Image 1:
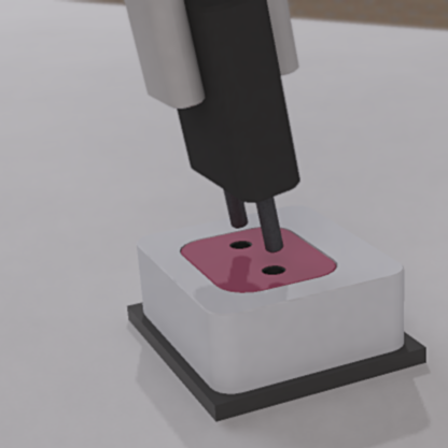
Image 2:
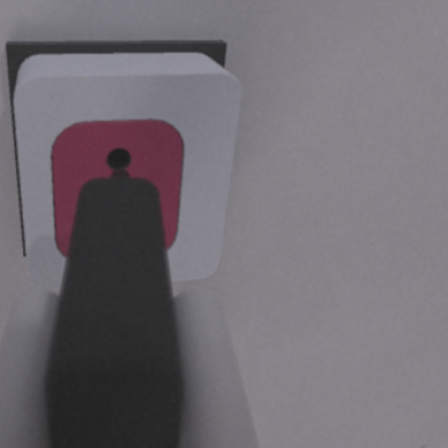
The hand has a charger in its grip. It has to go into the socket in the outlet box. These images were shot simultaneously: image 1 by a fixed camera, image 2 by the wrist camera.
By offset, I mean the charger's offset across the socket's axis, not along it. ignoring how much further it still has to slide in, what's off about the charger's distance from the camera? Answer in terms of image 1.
it's too close
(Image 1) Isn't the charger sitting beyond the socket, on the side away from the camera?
No
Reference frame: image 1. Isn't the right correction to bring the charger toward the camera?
No
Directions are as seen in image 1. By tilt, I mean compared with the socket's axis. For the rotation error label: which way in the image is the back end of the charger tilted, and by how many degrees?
Left, 8.0°
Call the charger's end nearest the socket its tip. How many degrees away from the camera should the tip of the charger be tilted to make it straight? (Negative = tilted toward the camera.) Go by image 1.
-3.4°
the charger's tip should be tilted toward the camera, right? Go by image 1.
yes
